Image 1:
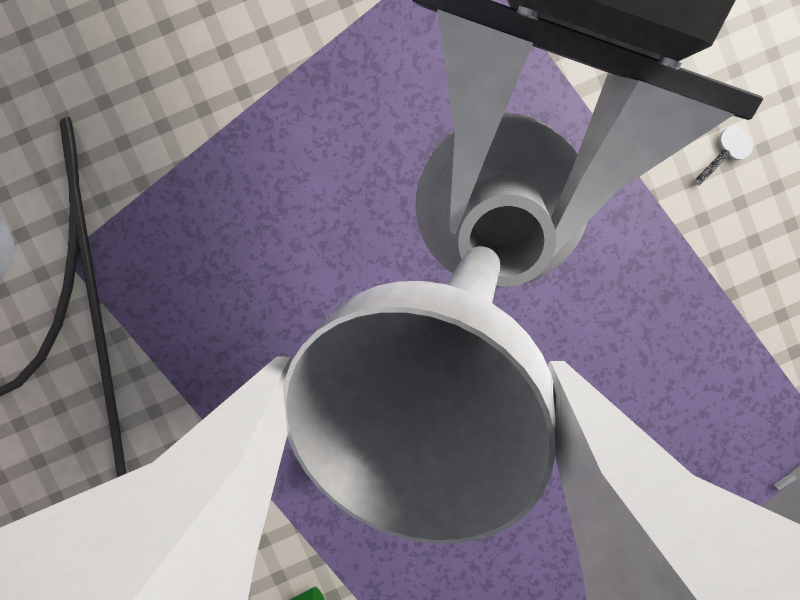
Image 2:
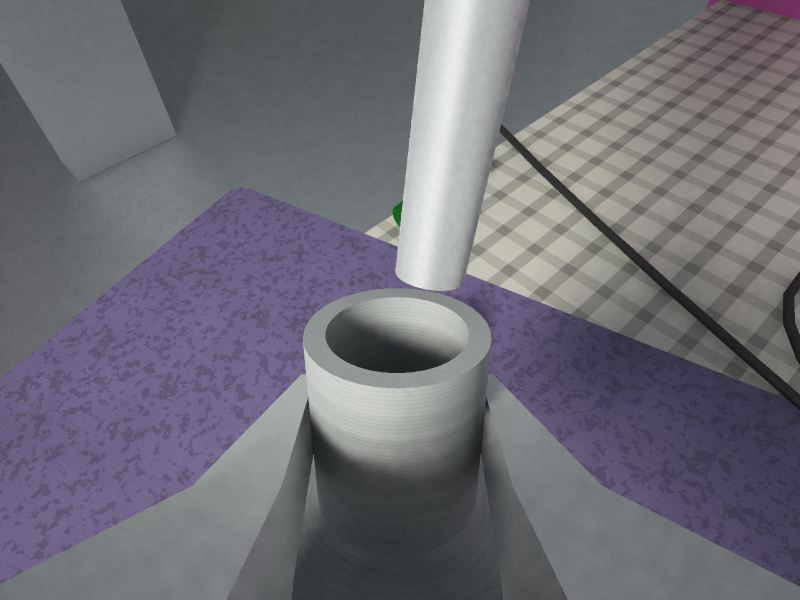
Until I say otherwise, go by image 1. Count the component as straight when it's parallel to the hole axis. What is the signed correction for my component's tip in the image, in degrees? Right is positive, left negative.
-8°
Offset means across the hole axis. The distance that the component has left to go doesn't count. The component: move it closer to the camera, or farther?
Closer
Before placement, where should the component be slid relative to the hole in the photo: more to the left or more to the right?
It should be slid more to the right.
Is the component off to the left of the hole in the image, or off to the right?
It's off to the left.
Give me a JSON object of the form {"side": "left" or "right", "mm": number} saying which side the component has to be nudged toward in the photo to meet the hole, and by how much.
{"side": "right", "mm": 7.4}
